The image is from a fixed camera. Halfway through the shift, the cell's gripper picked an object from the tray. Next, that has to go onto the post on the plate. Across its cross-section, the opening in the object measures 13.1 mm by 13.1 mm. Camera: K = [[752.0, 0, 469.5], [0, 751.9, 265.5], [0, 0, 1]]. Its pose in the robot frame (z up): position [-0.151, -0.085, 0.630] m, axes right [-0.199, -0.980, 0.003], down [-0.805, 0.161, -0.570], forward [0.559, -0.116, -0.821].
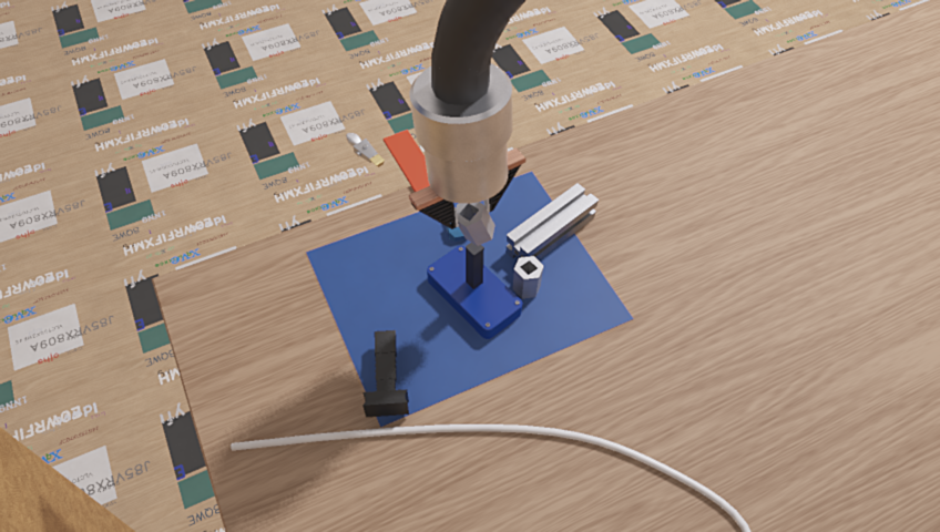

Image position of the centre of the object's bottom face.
(480, 232)
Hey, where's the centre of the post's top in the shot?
(474, 247)
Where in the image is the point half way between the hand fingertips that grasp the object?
(471, 218)
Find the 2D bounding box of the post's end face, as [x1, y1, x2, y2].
[464, 239, 484, 255]
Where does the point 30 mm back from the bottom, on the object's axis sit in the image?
(470, 215)
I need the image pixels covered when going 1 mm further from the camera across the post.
0.9
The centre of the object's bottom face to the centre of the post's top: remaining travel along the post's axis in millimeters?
25.6 mm
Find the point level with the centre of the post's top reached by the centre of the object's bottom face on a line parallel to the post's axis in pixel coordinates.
(480, 249)
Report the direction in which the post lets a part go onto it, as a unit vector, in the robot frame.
[0.00, 0.00, -1.00]
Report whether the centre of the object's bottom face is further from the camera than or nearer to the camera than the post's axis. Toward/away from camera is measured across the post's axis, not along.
nearer
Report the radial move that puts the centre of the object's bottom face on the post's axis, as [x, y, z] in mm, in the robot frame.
[3.3, 4.1, 0.0]
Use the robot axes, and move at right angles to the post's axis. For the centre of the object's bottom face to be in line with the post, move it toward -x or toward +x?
+x
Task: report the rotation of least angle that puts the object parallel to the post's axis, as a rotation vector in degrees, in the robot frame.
[18, 4, 0]
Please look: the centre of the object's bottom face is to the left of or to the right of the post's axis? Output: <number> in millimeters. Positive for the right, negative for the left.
4.8
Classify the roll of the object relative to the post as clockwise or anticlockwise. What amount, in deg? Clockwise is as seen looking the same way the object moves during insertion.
anticlockwise, 7°
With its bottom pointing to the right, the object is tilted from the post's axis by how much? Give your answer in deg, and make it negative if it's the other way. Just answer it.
16
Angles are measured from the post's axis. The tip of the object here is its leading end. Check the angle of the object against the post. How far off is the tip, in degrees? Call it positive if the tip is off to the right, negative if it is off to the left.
+16°
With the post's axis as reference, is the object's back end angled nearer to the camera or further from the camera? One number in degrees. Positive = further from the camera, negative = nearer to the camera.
-8
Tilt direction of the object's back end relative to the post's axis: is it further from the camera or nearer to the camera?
nearer
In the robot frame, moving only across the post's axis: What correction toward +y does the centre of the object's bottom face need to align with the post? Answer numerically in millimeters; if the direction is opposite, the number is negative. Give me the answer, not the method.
4.1
